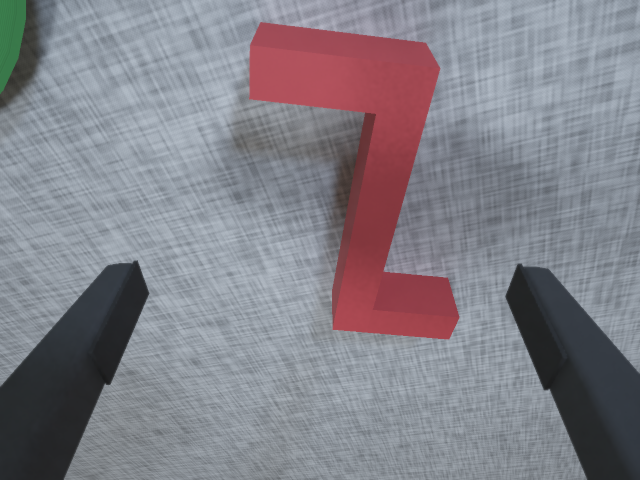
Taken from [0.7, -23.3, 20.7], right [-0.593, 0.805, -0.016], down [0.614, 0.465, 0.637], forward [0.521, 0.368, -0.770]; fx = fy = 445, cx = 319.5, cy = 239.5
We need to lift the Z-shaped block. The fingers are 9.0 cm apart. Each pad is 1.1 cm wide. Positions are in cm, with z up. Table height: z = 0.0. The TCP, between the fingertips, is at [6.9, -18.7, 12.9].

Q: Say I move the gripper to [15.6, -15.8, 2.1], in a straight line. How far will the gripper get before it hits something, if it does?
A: About 12.6 cm

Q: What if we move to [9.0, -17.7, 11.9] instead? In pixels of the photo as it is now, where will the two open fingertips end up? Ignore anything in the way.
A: [161, 310] and [464, 313]

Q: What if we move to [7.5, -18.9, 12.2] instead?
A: [138, 268] and [480, 271]
